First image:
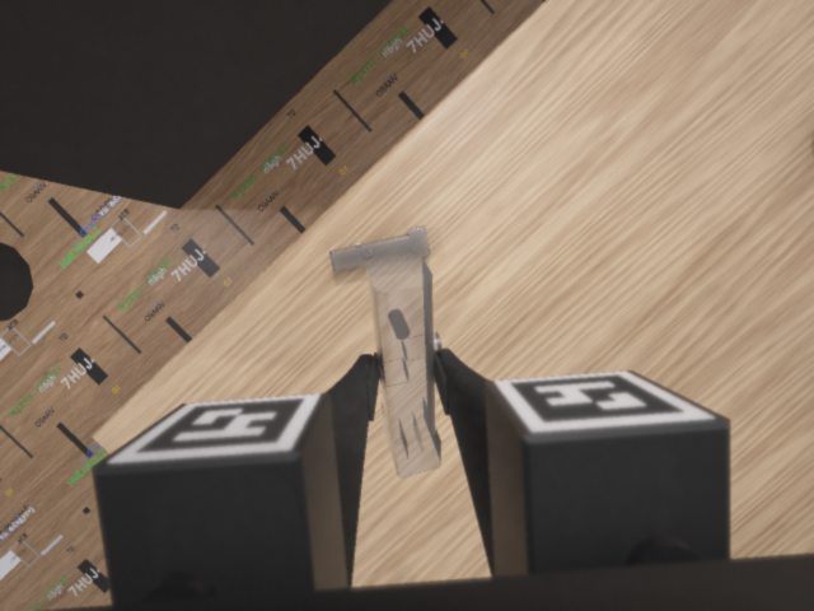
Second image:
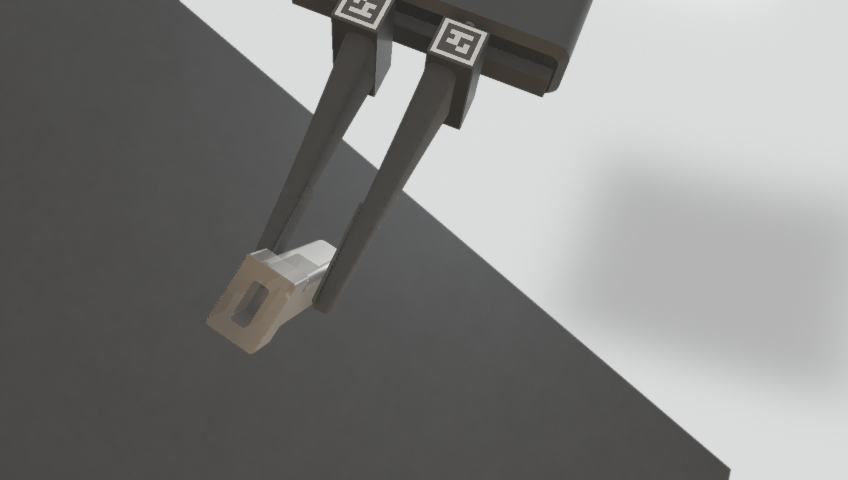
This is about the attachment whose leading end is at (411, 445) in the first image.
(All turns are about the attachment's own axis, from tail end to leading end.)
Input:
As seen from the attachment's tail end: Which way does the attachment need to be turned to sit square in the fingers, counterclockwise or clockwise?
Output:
clockwise
